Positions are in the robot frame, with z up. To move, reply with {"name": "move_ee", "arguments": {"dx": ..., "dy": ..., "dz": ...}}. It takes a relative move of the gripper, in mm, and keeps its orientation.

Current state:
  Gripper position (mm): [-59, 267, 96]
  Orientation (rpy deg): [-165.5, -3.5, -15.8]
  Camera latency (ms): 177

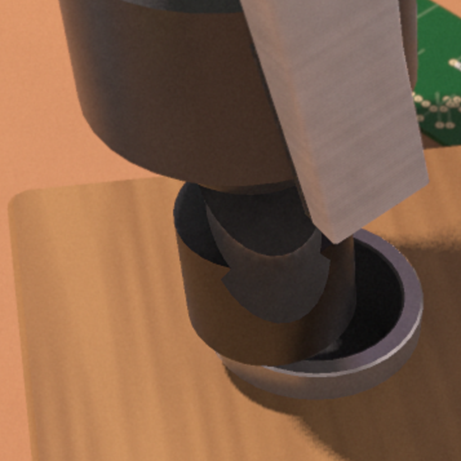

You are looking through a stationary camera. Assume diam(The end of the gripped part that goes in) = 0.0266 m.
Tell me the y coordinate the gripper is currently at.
267
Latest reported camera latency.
177 ms
